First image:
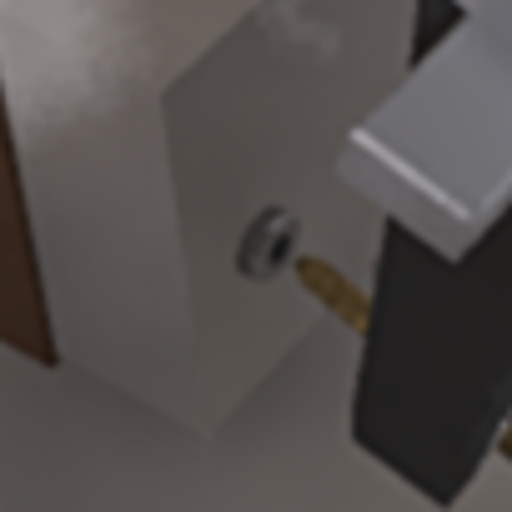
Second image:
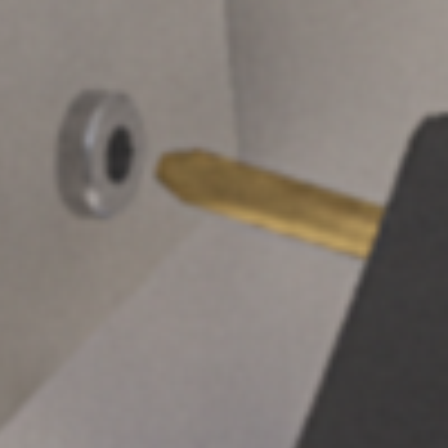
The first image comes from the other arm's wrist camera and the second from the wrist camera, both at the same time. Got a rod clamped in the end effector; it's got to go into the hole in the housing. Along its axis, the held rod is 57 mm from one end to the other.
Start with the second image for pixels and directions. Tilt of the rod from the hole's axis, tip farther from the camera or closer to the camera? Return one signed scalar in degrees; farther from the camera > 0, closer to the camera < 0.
-6

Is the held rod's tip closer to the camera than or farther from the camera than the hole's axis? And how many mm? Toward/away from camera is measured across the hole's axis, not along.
closer, 0.2 mm

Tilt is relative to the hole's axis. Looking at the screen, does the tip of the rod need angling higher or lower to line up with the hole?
Lower

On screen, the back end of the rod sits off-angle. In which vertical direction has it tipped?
Down

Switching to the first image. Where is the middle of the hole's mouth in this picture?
(278, 249)

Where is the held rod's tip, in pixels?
(301, 262)

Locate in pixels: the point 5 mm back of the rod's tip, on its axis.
(329, 286)

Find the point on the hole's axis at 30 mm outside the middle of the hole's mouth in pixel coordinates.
(494, 362)

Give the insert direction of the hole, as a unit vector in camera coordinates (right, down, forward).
[-0.85, -0.43, 0.30]

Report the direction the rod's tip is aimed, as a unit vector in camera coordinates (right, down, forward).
[-0.71, -0.57, 0.41]

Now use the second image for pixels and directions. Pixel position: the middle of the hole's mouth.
(119, 155)

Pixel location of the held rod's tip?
(161, 166)

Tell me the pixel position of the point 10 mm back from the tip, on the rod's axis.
(292, 207)

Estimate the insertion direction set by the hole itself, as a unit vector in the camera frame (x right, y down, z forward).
[-0.97, -0.11, 0.23]

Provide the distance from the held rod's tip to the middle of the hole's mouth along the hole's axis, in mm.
3.4 mm

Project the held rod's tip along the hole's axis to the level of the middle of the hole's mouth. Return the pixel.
(117, 162)

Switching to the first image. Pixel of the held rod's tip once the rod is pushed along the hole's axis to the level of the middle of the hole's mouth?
(276, 249)
